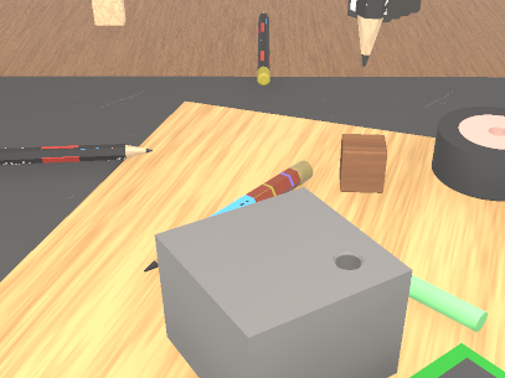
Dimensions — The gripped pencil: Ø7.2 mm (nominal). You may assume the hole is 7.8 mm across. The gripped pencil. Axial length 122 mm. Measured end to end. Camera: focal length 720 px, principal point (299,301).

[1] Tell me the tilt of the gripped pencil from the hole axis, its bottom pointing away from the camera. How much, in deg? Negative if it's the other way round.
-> 1

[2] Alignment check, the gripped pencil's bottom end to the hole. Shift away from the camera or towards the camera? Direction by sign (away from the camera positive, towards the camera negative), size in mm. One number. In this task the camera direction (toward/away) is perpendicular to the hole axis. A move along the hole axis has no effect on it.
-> -0.1

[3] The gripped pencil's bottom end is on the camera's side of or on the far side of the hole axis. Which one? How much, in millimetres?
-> Far side, 0.1 mm

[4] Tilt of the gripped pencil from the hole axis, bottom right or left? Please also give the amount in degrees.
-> Left, 3 degrees
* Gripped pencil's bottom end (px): (364,66)
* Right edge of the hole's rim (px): (361,261)
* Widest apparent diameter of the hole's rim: 27 px
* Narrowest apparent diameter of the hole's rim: 16 px
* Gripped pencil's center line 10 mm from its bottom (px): (369,23)
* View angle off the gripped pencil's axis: 69 degrees
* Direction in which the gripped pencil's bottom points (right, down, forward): [-0.07, 0.77, 0.64]
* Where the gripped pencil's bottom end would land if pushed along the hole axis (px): (348,260)
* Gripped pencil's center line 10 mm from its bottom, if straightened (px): (367,23)
